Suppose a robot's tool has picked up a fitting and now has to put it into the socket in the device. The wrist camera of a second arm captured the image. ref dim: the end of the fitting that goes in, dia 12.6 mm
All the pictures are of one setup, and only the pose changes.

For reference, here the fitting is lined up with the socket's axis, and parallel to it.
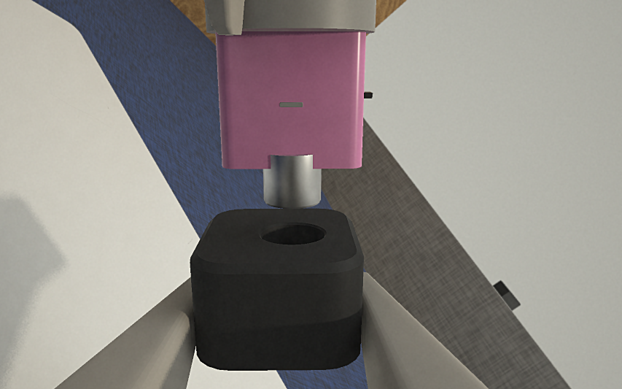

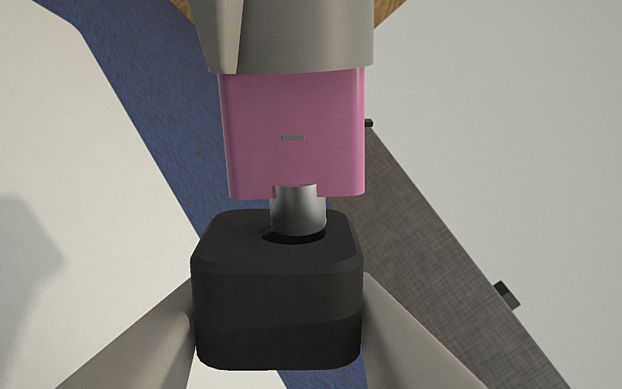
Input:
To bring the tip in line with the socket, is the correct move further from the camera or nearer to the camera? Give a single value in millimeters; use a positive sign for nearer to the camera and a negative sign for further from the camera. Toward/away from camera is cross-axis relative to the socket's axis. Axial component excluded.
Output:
1.8

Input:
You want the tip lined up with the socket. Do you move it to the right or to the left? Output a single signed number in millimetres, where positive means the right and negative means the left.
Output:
-1.4

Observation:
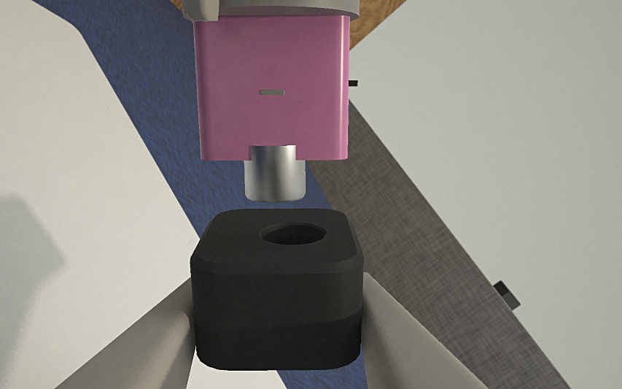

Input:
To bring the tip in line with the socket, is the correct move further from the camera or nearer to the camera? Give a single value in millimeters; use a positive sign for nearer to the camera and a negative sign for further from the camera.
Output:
-4.7

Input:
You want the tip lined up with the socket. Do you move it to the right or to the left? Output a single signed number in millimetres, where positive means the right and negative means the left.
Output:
3.6

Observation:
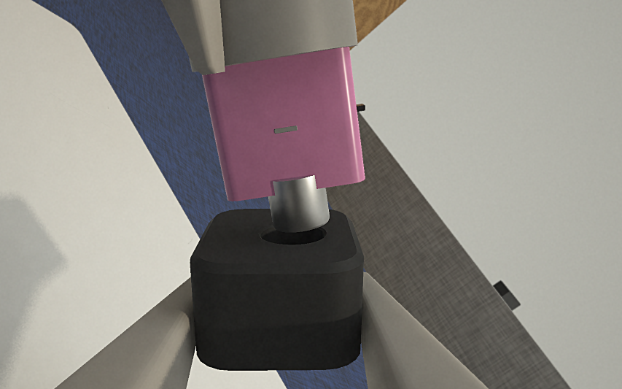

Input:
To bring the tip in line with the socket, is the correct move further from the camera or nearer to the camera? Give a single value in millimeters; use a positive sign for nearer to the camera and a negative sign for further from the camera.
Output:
-1.5

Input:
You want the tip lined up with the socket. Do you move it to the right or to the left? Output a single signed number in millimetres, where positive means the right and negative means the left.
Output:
-2.1

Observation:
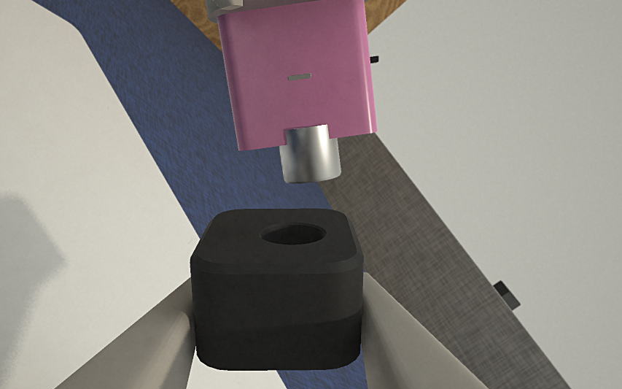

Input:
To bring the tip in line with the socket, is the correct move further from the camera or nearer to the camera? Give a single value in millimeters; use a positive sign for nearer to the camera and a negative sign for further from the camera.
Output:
0.3

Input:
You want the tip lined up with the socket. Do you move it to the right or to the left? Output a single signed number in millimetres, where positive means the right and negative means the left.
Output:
-4.5

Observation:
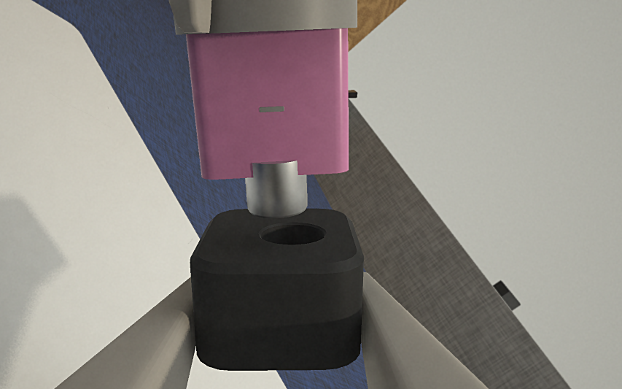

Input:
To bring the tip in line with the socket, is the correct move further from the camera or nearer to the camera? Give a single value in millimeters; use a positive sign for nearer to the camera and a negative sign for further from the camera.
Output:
-5.5

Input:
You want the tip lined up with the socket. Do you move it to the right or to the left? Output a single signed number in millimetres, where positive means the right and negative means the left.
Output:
3.2

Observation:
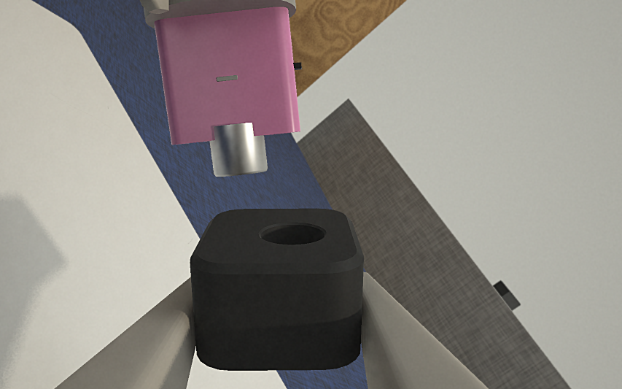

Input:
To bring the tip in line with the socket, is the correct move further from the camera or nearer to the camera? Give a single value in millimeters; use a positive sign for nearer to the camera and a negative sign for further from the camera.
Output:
9.8

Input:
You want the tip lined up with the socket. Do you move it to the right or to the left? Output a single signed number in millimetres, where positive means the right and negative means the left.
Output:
11.5

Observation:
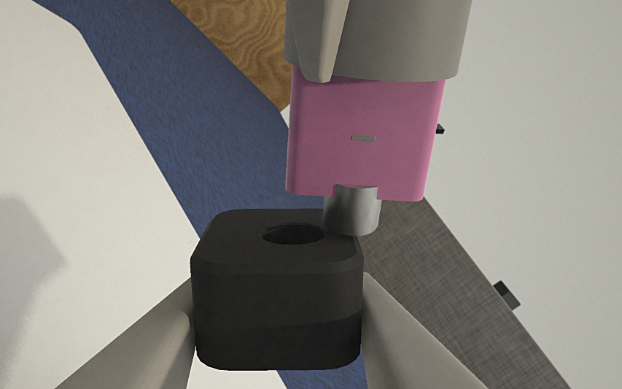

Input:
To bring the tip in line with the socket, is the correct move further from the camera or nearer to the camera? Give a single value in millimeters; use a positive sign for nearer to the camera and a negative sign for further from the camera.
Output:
0.8

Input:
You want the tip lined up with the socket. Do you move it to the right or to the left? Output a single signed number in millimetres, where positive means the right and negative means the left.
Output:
-12.8
